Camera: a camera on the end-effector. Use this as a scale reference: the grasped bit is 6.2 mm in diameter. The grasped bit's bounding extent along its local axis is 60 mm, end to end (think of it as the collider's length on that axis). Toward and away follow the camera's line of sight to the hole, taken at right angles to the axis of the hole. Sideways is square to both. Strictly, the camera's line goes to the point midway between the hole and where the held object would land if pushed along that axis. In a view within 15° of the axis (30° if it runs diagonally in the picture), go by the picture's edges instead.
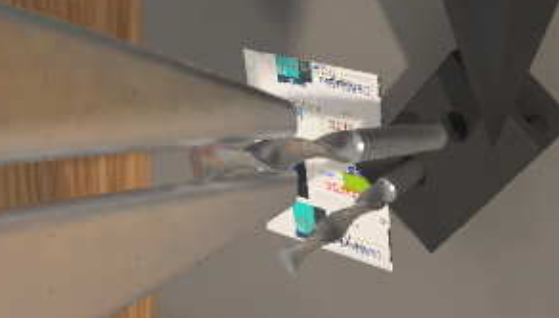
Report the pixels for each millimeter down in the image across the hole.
4.2
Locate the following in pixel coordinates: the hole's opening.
(453, 127)
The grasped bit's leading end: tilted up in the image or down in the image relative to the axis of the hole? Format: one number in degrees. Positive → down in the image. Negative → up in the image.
16
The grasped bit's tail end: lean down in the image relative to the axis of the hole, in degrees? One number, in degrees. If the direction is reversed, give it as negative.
-16
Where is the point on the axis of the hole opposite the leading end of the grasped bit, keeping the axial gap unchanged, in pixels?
(415, 153)
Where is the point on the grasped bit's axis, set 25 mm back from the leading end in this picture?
(356, 145)
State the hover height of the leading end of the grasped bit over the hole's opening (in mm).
15.8
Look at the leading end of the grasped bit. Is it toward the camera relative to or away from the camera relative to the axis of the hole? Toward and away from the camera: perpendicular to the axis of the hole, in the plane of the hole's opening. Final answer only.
Toward
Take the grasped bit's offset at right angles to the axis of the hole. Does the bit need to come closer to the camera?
No.
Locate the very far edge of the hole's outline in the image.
(443, 133)
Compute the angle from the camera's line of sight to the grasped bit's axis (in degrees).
38
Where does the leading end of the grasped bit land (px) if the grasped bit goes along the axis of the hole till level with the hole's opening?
(474, 109)
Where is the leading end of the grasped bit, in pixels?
(436, 135)
